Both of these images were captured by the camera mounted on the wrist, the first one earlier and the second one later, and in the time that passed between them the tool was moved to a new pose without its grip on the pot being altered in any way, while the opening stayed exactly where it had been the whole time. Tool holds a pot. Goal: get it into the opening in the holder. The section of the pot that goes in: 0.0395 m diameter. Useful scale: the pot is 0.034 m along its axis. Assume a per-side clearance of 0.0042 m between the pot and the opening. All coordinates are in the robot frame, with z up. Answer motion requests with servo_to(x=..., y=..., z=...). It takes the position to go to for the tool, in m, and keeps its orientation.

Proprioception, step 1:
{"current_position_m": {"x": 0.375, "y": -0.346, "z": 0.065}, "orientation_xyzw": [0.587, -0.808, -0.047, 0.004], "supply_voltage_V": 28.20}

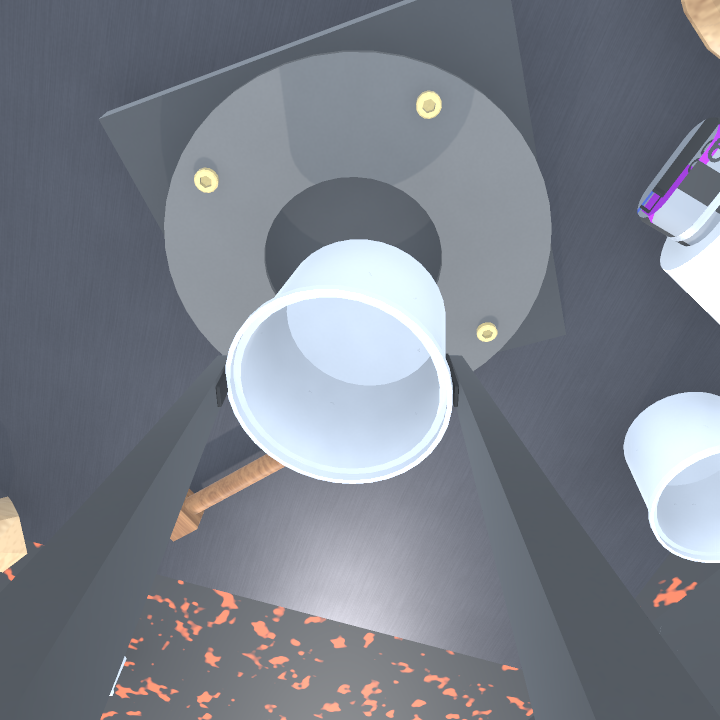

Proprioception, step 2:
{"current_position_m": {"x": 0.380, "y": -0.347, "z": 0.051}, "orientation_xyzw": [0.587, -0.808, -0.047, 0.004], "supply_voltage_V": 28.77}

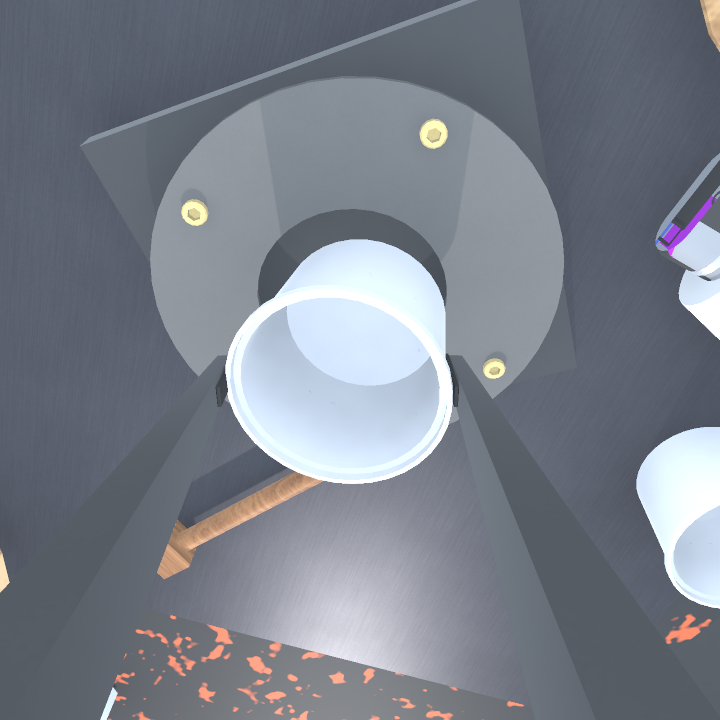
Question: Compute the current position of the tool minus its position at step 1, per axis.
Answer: {"x": 0.005, "y": -0.001, "z": -0.014}

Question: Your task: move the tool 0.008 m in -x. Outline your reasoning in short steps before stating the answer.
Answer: Now at {"x": 0.380, "y": -0.347, "z": 0.051}
Move by {"x": -0.008, "y": 0.000, "z": 0.000}
x: 0.380 - 0.008 = 0.372
y: -0.347 + 0.000 = -0.347
z: 0.051 + 0.000 = 0.051
Answer: servo_to(x=0.372, y=-0.347, z=0.051)

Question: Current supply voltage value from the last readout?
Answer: 28.77 V
